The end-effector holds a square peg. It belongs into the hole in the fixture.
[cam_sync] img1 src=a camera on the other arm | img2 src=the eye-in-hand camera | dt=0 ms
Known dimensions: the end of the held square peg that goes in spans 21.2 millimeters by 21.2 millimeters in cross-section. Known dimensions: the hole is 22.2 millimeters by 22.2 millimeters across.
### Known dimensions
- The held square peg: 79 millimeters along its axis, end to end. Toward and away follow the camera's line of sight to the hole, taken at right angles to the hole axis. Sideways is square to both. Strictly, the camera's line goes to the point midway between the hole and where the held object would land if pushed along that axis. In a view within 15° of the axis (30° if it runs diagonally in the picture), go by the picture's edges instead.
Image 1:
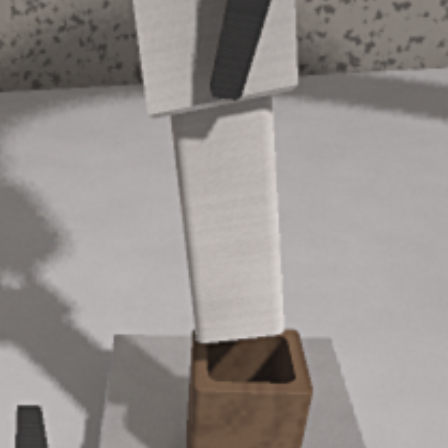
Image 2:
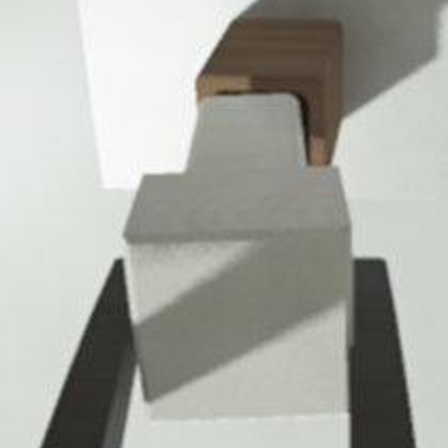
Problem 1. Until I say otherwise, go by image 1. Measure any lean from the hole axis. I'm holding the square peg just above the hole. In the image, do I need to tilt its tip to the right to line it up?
No

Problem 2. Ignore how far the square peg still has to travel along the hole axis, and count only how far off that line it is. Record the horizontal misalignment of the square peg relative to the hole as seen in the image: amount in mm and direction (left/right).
3.9 mm left

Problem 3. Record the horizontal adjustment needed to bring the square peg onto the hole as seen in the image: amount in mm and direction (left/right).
3.9 mm right

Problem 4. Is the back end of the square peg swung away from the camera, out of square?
Yes

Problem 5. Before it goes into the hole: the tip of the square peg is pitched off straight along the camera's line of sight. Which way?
Toward the lens

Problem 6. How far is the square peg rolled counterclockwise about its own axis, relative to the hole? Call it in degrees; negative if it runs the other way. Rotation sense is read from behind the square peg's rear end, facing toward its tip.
0
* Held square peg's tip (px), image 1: (237, 322)
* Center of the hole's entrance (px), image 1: (248, 357)
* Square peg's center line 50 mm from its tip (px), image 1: (219, 120)
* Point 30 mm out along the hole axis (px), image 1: (261, 257)
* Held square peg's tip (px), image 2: (249, 143)
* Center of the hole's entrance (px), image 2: (261, 135)
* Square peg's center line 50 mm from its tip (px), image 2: (245, 243)
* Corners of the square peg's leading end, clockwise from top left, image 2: (197, 97), (298, 93), (300, 187), (202, 191)
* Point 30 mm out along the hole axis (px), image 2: (233, 205)
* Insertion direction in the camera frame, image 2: [0.08, -0.54, 0.84]
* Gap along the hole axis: 11.3 mm
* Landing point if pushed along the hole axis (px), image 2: (259, 119)
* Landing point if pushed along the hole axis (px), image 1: (233, 357)

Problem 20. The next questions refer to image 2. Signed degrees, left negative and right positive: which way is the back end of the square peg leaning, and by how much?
+6°

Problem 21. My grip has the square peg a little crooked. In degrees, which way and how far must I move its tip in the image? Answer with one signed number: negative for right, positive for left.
-6°

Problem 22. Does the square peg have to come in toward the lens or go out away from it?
out
